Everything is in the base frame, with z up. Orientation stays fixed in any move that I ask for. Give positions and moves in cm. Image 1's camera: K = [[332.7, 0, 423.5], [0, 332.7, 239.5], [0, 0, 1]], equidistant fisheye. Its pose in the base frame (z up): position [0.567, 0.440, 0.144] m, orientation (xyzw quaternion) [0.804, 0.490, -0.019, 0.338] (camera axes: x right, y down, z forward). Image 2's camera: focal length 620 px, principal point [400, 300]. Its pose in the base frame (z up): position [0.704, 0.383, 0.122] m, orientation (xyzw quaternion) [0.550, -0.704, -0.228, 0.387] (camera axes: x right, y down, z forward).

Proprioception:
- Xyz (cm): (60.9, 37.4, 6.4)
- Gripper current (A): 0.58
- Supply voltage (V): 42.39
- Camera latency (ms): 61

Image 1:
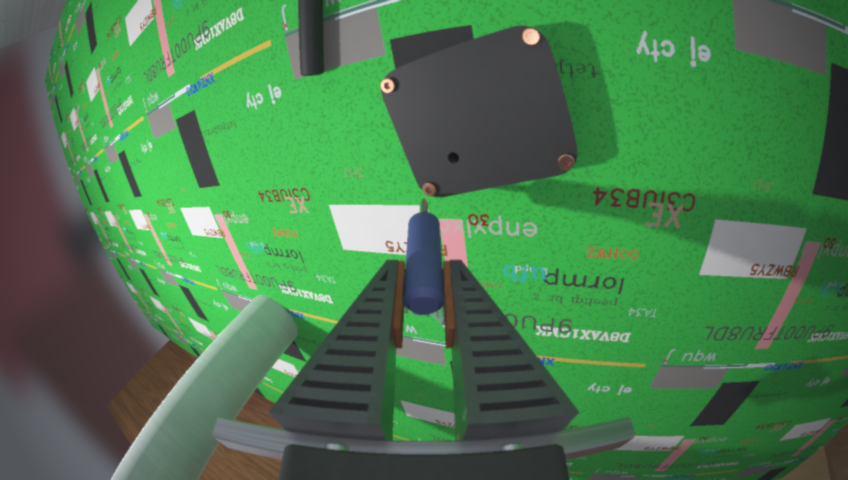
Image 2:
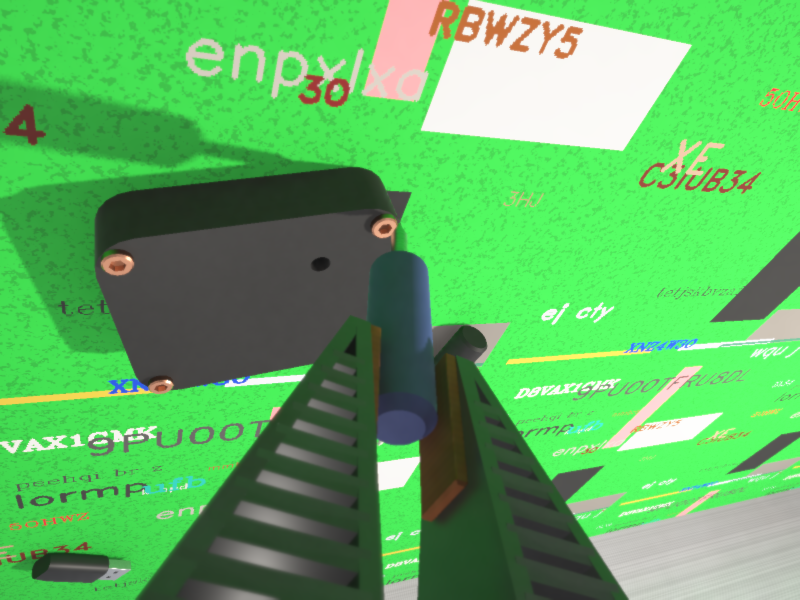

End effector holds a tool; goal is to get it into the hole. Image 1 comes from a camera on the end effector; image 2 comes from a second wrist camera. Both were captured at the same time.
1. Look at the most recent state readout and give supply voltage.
42.39 V
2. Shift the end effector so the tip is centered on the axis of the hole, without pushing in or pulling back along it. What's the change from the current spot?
(-1.0, 2.1, 0.0)
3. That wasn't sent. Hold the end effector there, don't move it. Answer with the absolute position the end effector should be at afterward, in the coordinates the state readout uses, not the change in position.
(60.9, 37.4, 6.4)
